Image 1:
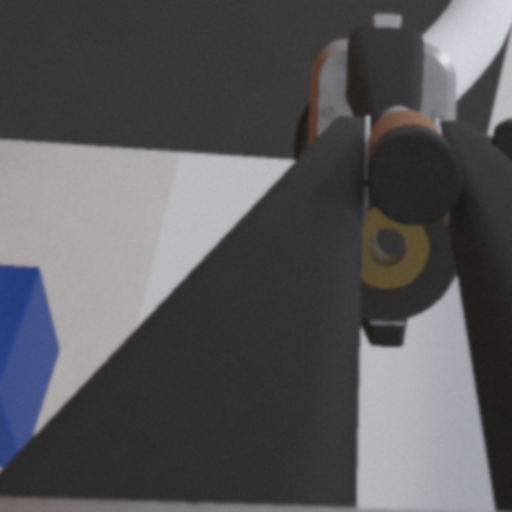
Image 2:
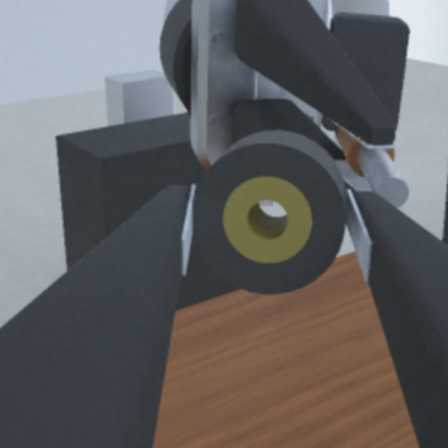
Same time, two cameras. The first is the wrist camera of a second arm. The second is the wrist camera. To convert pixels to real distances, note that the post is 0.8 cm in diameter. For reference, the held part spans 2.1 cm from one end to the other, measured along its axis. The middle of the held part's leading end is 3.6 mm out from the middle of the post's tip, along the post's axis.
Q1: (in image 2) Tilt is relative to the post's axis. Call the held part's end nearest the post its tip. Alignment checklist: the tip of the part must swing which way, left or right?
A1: left

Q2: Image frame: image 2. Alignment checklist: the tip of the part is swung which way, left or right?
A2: right

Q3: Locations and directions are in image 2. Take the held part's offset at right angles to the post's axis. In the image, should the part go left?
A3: No

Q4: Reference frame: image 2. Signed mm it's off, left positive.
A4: 26 mm

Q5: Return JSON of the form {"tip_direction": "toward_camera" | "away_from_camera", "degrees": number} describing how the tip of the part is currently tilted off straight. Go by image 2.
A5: {"tip_direction": "away_from_camera", "degrees": 9}

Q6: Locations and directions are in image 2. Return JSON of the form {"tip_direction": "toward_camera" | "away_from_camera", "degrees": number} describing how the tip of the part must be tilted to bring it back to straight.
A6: {"tip_direction": "toward_camera", "degrees": 9}
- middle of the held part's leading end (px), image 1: (387, 247)
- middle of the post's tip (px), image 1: (397, 124)
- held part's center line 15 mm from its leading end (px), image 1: (392, 240)
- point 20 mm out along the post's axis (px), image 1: (394, 115)
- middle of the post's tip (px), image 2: (392, 193)
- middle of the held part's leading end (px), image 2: (276, 199)
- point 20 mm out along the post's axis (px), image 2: (408, 223)
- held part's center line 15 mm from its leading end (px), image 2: (269, 213)
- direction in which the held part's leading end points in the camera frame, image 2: [0.14, -0.19, 0.97]
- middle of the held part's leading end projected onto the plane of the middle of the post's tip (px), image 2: (275, 194)
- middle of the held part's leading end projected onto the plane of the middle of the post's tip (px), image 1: (387, 251)
